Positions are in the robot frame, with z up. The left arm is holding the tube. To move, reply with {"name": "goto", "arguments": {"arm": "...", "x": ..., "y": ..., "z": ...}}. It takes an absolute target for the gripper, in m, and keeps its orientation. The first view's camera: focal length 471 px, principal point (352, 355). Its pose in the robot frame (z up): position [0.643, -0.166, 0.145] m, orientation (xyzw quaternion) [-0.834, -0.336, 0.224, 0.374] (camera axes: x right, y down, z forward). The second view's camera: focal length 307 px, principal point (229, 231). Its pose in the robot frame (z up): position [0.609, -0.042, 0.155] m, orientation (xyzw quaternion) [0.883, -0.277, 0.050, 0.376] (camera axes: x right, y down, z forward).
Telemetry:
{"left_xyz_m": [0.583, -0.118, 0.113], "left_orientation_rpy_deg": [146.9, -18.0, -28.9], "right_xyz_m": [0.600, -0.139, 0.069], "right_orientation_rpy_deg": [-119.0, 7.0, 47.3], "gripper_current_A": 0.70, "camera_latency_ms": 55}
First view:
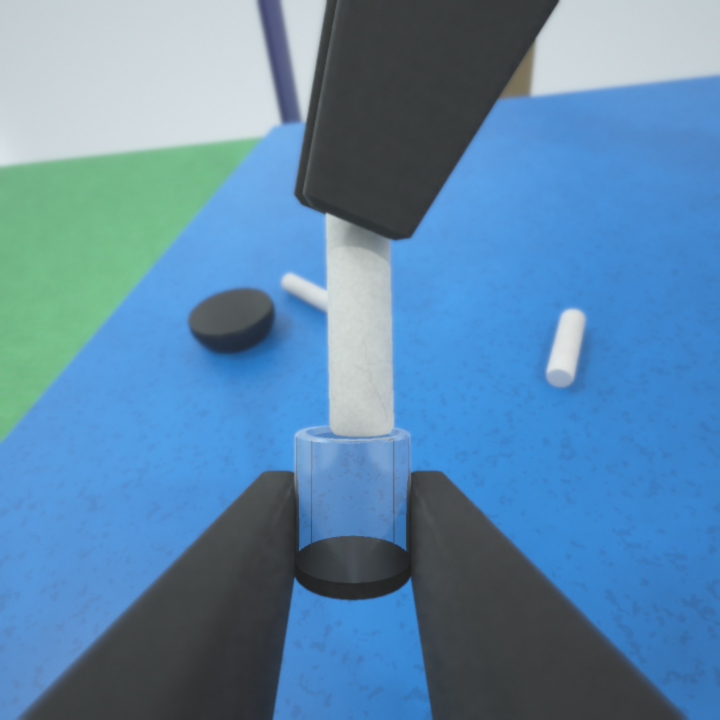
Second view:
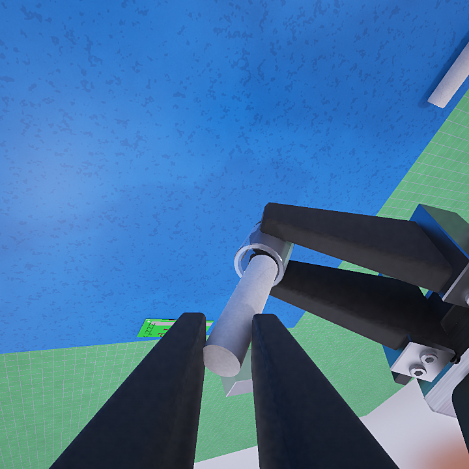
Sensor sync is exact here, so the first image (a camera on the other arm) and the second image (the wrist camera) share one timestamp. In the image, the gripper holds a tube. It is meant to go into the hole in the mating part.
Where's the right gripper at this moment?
[0.600, -0.139, 0.069]
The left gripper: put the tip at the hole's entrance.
{"name": "goto", "arguments": {"arm": "left", "x": 0.581, "y": -0.118, "z": 0.112}}
